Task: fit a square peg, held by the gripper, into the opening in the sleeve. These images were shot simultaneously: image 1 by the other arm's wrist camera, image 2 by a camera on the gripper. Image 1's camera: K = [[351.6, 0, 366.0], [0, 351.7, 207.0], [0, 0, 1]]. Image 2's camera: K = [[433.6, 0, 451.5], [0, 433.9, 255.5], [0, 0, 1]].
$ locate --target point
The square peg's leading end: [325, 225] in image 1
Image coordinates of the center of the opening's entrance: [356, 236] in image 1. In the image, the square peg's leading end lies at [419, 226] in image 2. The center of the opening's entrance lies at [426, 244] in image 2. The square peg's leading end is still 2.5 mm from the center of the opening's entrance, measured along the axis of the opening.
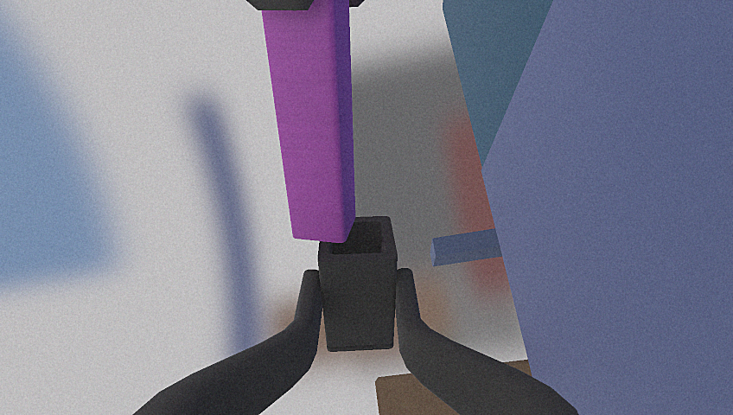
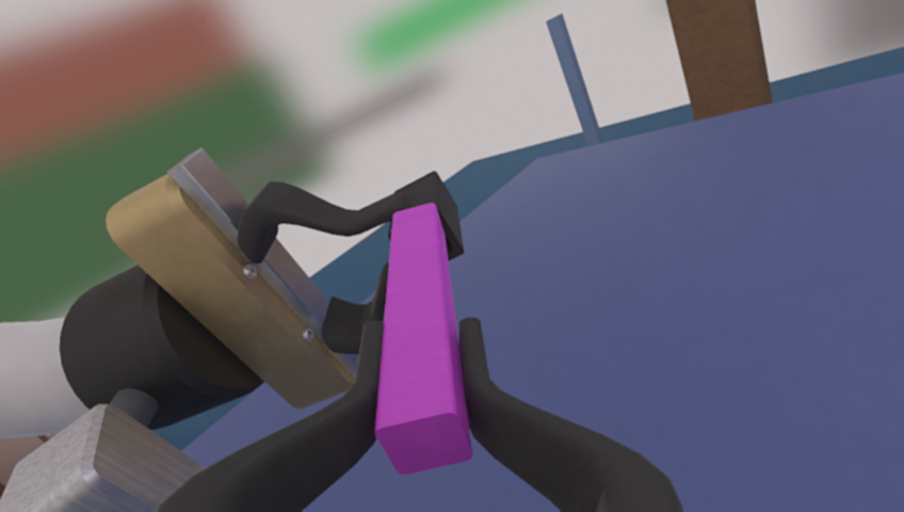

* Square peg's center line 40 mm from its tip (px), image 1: [312, 63]
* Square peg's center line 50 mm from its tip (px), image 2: [422, 333]
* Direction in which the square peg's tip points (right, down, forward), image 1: [0.01, 0.87, 0.50]
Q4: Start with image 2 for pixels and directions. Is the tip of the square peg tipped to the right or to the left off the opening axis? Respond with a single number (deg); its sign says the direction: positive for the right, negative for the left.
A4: -1
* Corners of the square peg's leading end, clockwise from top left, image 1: [308, 210], [356, 214], [344, 243], [290, 238]
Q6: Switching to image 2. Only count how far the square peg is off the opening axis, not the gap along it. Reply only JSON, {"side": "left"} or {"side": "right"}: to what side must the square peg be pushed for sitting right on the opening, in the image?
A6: {"side": "right"}
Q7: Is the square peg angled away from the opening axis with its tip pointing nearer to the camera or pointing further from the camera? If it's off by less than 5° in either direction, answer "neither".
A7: neither
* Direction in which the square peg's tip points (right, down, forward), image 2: [-0.08, -0.53, 0.84]
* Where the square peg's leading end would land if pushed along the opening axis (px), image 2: [419, 222]
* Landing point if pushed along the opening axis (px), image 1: [326, 233]
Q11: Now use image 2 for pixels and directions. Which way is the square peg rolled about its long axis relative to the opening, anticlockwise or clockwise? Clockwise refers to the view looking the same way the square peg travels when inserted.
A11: Clockwise
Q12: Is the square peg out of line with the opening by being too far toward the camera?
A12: Yes
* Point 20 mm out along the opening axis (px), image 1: [354, 167]
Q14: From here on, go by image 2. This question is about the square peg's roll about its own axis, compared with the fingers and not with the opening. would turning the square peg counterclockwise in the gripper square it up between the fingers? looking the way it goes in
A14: no
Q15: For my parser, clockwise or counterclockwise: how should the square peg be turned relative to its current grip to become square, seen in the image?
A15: clockwise
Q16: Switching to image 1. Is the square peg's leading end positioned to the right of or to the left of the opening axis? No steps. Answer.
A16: Left
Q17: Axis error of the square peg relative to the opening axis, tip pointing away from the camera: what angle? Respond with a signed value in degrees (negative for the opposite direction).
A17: -1
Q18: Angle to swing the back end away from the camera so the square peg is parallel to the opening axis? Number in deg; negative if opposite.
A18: -1
